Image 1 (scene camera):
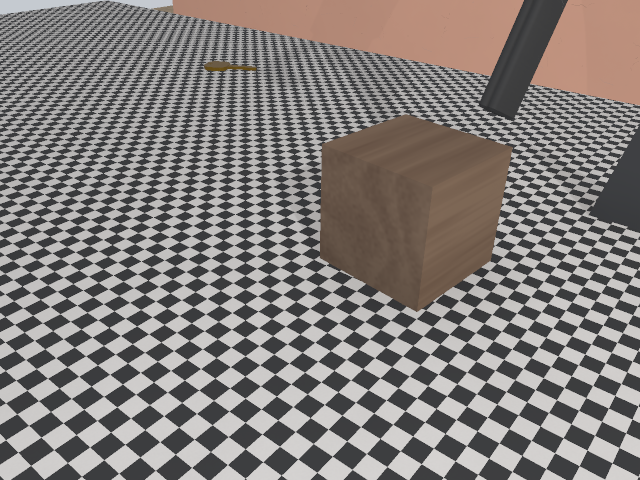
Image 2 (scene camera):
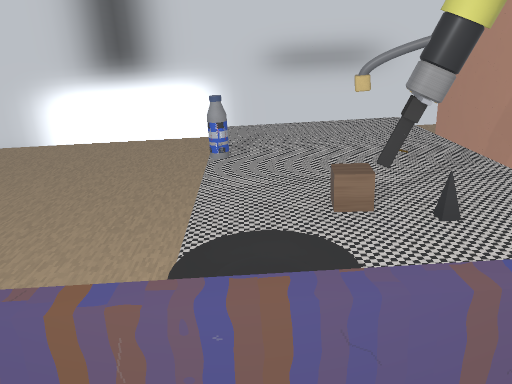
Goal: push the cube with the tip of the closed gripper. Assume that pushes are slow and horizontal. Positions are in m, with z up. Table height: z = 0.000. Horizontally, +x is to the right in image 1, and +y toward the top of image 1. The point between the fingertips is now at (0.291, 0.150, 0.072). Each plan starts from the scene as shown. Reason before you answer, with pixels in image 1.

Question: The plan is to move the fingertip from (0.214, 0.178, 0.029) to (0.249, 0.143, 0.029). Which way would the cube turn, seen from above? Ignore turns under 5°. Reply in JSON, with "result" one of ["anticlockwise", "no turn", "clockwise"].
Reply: Center of mass: (411, 205)
Path: (337, 168) to (406, 196)
Looking along the push, its line passes 0.011 m left of the center of mass.
Pushing on the left turns it clockwise.
Answer: {"result": "clockwise"}

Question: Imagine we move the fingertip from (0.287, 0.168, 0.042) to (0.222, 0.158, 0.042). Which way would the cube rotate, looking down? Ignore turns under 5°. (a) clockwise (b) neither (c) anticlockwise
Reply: Center of mass: (411, 205)
Path: (471, 155) to (353, 160)
Looking along the push, its line passes 0.035 m right of the center of mass.
Pushing on the right turns it counterclockwise.
Answer: c

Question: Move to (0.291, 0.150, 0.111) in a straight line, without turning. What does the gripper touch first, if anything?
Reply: Path of the gripper's tip: (495, 113) to (509, 32)
Height above the table: 0.072 m to 0.111 m
Nothing is in the way.
Answer: Nothing
